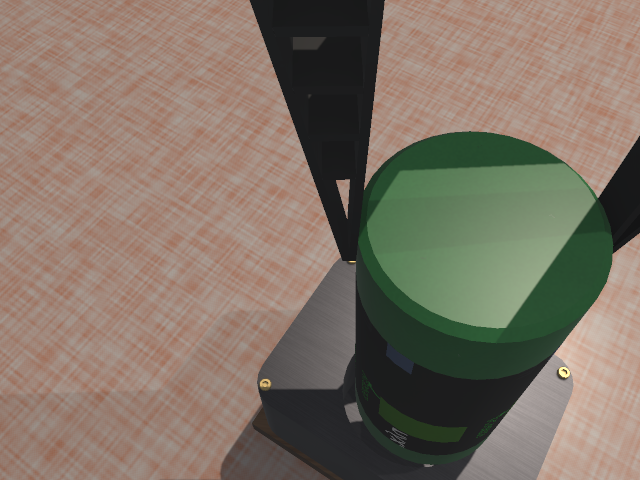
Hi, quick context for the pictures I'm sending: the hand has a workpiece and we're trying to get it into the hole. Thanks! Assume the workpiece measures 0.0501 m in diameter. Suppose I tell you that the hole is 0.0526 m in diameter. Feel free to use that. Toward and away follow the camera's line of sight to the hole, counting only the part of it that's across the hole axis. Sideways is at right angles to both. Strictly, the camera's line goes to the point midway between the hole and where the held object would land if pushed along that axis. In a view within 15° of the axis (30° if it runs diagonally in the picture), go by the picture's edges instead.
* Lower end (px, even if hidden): (425, 391)
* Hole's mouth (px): (413, 392)
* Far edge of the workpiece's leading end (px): (451, 338)
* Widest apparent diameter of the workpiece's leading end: 135 px
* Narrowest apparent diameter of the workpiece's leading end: 124 px
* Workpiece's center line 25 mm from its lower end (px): (434, 367)
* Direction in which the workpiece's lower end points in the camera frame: [0.05, 0.53, 0.85]
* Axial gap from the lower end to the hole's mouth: 9.4 mm
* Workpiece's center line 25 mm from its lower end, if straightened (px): (437, 368)
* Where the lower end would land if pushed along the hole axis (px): (422, 399)
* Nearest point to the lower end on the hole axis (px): (417, 384)

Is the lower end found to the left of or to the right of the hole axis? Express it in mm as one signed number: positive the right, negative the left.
+3.8

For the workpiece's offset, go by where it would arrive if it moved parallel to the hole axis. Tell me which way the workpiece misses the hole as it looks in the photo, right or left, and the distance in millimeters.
Right, 3.8 millimeters

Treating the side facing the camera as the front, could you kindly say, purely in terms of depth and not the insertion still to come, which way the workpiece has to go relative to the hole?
Toward the back

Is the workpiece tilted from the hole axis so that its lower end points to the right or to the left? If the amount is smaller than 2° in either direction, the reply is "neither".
Right

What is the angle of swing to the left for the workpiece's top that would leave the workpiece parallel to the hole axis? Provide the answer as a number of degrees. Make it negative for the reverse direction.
-3
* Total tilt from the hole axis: 3°
